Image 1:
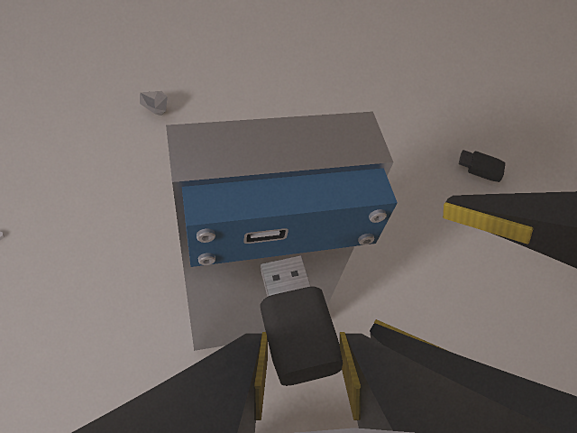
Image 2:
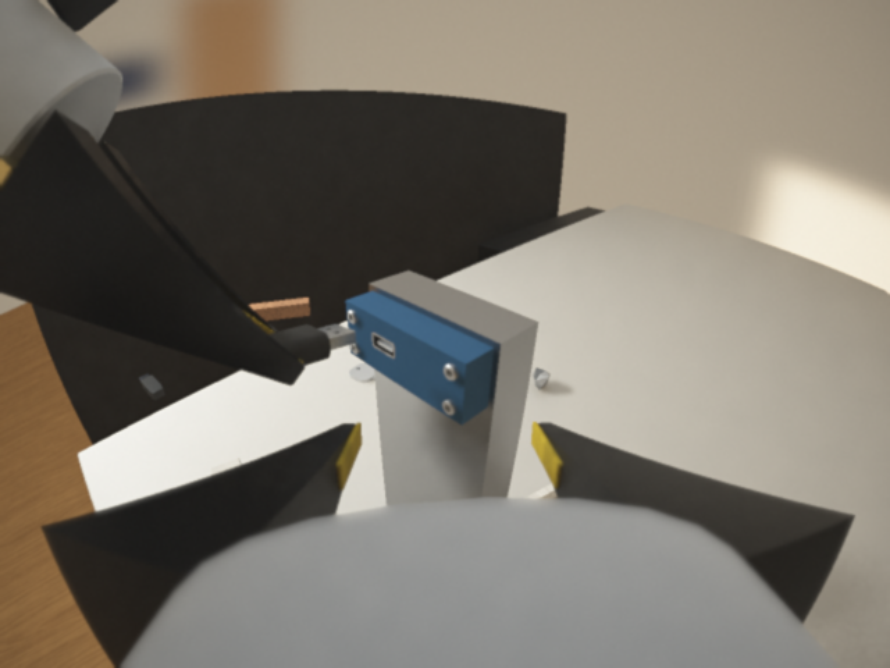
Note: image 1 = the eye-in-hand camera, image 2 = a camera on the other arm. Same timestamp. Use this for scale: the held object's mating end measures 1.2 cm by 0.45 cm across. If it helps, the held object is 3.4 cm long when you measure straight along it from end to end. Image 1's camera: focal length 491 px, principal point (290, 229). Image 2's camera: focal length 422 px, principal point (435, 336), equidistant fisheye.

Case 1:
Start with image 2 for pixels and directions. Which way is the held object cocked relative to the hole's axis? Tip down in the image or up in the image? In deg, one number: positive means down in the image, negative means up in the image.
5.5
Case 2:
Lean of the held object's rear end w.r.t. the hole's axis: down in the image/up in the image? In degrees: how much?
up, 5.5°
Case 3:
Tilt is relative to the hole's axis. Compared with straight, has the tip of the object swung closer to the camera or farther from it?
farther
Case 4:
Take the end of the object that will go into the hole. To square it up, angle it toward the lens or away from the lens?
Toward the lens
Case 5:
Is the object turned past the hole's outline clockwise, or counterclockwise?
counterclockwise
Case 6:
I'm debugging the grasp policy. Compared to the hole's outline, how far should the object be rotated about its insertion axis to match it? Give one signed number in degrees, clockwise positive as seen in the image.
6.8°
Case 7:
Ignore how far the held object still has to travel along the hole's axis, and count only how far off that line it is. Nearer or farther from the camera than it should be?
nearer
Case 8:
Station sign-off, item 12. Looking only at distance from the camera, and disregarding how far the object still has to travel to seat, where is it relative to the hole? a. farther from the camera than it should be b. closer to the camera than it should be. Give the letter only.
b
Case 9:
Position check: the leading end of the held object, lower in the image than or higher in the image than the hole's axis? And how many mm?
higher, 10 mm
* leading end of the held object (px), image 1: (281, 263)
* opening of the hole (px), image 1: (266, 236)
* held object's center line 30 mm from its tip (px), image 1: (308, 360)
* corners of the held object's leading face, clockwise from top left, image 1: (260, 263), (301, 254), (301, 263), (261, 272)
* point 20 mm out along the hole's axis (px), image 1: (277, 291)
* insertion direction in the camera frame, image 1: [-0.21, -0.84, 0.50]
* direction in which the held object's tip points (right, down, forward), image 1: [-0.24, -0.76, 0.60]
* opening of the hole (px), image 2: (383, 345)
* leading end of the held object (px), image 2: (346, 333)
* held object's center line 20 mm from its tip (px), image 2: (297, 346)
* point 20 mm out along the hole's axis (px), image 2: (341, 364)
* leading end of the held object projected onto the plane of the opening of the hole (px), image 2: (382, 318)
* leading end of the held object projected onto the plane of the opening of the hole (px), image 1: (270, 215)
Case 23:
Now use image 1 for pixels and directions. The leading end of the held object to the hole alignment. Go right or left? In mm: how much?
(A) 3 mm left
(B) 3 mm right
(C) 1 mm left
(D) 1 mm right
A
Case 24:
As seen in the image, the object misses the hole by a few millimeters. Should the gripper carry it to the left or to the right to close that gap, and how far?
To the left, 3 mm
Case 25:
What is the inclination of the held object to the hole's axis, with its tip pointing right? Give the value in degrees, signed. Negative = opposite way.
-2.3
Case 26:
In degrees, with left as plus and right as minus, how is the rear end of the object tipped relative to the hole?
-2.3°
